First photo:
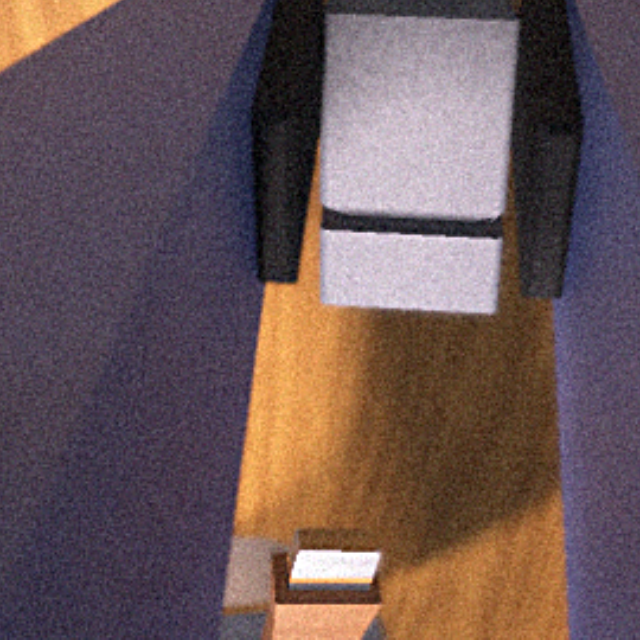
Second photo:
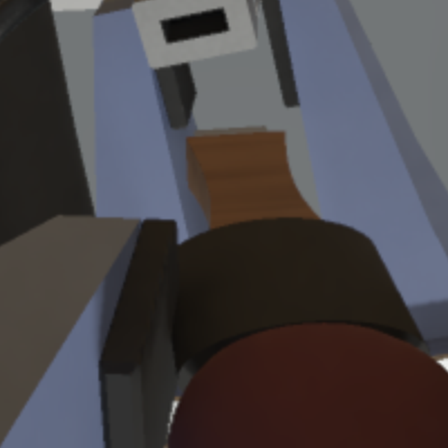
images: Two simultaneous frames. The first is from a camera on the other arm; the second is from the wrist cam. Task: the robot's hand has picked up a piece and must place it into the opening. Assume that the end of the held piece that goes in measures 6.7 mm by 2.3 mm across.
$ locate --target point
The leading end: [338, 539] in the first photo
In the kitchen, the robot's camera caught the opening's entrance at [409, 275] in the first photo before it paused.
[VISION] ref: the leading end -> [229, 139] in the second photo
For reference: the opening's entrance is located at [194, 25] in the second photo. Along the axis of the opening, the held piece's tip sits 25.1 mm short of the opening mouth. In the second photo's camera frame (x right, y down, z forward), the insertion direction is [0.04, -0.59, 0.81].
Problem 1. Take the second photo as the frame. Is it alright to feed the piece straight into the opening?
Not yet. Swing the piece's rear end 8° left and 10° farther from the camera, pivoting on its leading end. Turn it 12° counterclockwise, as seen from its rear end. Move the piece 4.9 mm left. Then slide it straight in.
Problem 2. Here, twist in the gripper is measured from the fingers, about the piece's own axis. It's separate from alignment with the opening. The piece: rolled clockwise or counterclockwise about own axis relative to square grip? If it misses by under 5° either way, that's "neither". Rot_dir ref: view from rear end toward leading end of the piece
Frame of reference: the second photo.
neither
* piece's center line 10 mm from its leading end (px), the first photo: [315, 612]
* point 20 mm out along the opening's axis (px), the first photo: [400, 483]
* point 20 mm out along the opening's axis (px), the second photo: [180, 111]
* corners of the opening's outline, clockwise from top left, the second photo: [159, 20], [223, 6], [230, 31], [166, 44]
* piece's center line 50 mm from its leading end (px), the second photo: [330, 445]
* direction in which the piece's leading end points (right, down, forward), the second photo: [-0.12, -0.46, 0.88]
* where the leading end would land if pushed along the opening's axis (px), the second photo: [239, 28]
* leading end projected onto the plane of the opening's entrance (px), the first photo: [341, 282]
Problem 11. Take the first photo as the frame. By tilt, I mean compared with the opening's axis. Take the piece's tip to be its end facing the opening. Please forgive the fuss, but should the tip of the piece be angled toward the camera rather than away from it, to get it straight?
No
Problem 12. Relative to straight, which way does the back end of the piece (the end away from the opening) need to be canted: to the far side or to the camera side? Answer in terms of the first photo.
Camera side
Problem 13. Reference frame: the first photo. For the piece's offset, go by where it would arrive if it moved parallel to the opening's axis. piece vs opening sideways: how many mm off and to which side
4.8 mm, left
